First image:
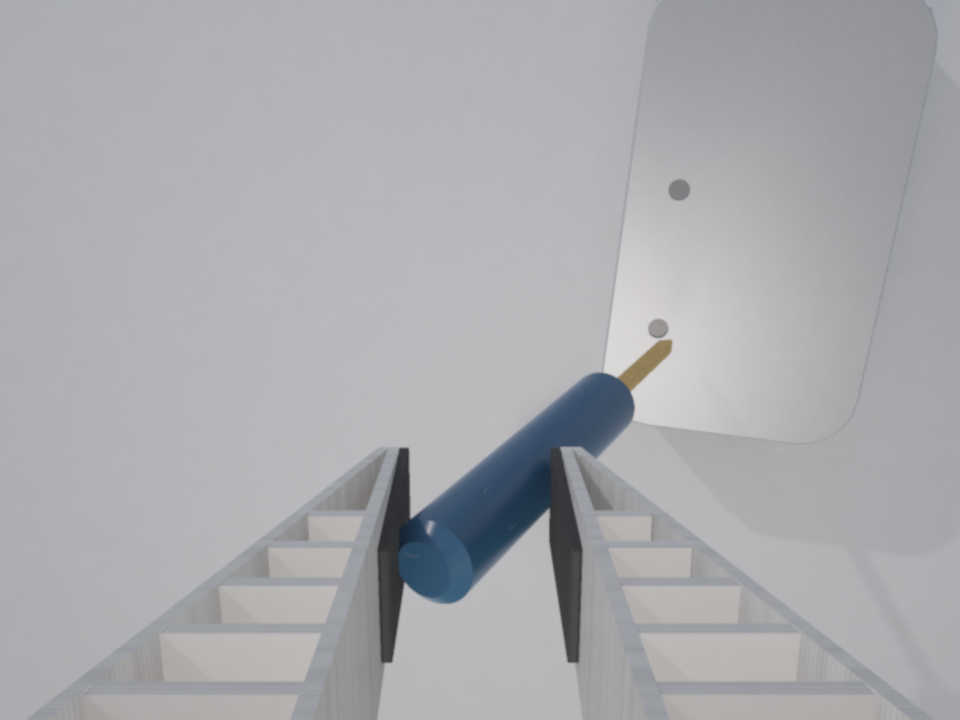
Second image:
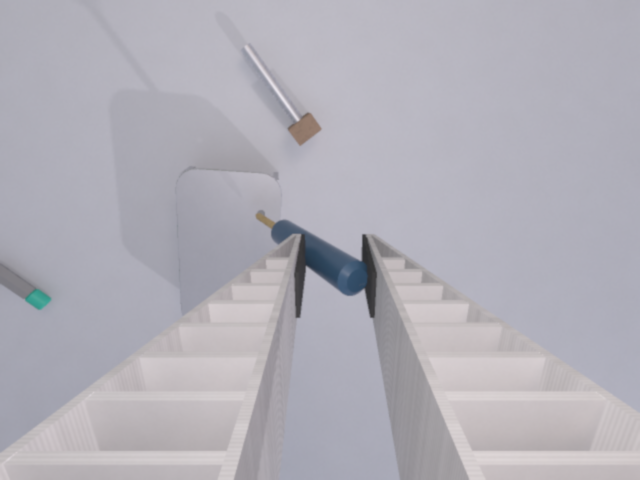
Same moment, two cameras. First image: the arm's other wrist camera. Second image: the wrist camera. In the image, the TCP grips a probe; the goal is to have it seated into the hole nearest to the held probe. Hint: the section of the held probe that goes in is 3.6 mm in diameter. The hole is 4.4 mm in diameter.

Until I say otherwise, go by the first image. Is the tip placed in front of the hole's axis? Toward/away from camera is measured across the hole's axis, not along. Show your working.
The first image: tip at (671, 340), hole at (658, 328)
The second image: tip at (255, 214), hole at (261, 213)
Let g be the gap along the axis, d the offset away from the first image's camera, and s the offset to the right in the first image
s ≈ 2.1 mm
In the first image it looks 3.1 mm out along the axis: 0.26 g + 0.96 d - 0.02 s = 3.1
In the second image it looks 0.7 mm out along the axis: 0.28 g - 0.86 d + 0.43 s = 0.7
Solving: g = 5.1 mm, d = 1.9 mm
=> No
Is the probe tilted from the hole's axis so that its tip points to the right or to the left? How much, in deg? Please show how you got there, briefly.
Tip at (671, 340)
50 mm back along its center line: (578, 426)
If it were straight, that would be at (692, 426)
The difference has a component of 111.9 px to the left
At about 6.27 px/mm, that's 111.9 / 6.27 = 17.8 mm
Its rear end leans asin(17.8 / 50) = 21° that way, so its tip points to the right
=> Right, 21 deg
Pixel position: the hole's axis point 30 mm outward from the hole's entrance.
(667, 370)
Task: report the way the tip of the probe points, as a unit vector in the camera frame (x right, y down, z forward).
[0.47, -0.30, 0.83]
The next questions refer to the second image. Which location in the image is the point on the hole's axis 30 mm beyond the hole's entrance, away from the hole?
(258, 231)
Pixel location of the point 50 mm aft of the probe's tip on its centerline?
(293, 238)
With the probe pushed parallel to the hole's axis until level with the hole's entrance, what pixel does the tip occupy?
(256, 211)
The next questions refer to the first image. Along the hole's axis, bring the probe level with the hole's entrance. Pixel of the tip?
(669, 334)
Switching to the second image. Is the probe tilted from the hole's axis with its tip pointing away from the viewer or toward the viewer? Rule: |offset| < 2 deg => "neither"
Away
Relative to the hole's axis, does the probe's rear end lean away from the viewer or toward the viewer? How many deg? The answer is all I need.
Toward, 7 deg
